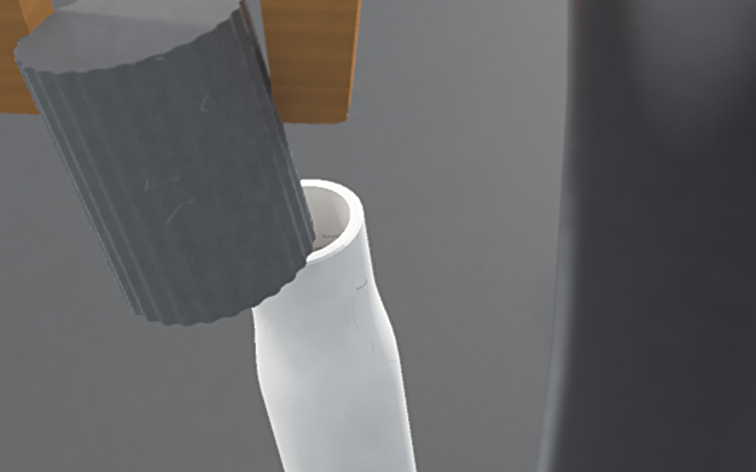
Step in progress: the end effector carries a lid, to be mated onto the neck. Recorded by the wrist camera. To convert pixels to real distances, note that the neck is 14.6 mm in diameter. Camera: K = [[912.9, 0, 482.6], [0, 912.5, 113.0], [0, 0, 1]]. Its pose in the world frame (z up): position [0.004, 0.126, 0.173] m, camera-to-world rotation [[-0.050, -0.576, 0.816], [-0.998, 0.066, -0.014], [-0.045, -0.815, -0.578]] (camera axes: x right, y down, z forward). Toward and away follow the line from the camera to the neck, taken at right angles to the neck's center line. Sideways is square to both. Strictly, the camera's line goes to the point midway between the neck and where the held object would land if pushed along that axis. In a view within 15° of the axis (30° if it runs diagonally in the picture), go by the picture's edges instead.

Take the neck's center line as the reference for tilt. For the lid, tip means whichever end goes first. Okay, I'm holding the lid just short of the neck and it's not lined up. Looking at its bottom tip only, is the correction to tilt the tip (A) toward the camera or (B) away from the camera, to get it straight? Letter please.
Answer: B
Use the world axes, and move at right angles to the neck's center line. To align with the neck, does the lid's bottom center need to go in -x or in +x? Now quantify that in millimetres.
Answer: +x, 10.3 mm
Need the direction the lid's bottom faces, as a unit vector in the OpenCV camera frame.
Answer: [0.14, 0.85, 0.51]
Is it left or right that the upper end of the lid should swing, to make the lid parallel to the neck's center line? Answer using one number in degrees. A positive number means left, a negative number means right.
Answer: -4
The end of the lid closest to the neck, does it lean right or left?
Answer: It leans right.
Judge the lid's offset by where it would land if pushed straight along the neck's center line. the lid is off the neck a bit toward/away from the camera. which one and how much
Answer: toward, 8.1 mm
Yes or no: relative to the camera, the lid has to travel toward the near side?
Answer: No
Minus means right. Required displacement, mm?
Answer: -8.6 mm
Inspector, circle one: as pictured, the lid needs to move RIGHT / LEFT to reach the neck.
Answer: Right
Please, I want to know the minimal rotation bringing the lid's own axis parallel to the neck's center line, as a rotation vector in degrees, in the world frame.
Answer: [5, -5, 0]
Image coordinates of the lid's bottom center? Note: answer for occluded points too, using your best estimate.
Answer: (220, 257)
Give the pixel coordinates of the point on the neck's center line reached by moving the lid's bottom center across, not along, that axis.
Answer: (290, 187)
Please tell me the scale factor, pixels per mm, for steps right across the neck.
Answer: 9.1
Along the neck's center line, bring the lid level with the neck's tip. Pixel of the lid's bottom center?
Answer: (230, 290)
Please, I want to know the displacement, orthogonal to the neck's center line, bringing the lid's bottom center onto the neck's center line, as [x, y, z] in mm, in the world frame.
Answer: [10.3, -5.8, 0.0]
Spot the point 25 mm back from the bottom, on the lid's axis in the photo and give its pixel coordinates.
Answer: (137, 33)
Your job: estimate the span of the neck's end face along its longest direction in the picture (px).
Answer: 132 px
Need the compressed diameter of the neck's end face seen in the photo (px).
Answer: 83 px
